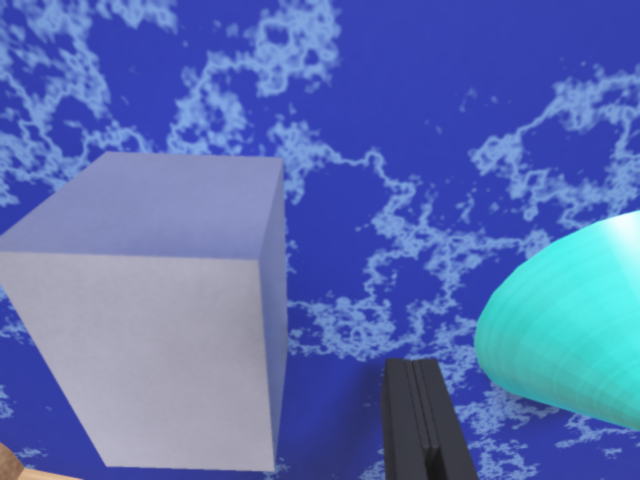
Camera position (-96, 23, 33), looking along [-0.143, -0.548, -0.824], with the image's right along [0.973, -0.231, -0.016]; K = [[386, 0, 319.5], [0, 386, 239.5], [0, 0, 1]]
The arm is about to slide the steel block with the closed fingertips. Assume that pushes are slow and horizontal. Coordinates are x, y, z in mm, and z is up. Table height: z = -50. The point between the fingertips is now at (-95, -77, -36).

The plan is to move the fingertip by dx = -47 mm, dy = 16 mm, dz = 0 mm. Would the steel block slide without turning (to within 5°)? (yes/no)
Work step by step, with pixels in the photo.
The push goes from (407, 380) to (234, 367).
In the photo, it goes mostly left.
The center of mass is at (192, 315). Projected to the push's height, it's at (199, 298).
The push's line passes below the center of mass.
Pushing left, below the center of mass, turns it clockwise.
Answer: no
